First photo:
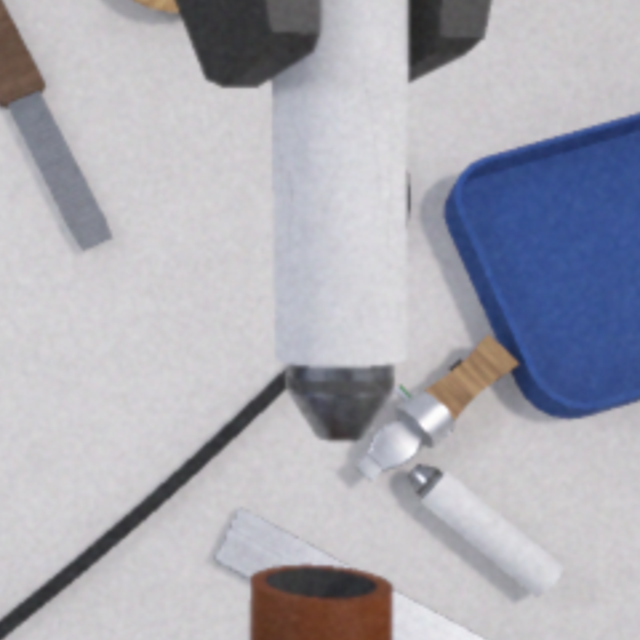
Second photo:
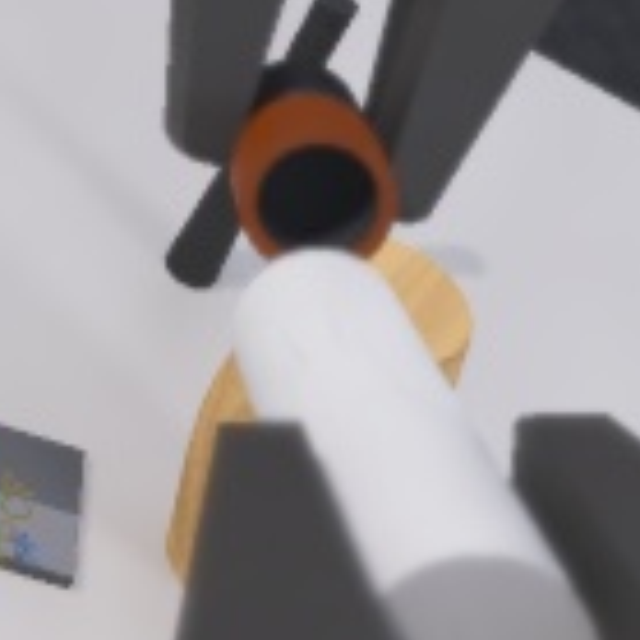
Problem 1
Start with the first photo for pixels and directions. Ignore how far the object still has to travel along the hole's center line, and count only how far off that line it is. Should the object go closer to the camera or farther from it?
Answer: Closer
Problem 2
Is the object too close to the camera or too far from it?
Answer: Too far
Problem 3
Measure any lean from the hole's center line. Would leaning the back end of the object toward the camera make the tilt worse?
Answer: Yes
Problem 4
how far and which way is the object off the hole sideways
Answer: 2 mm right
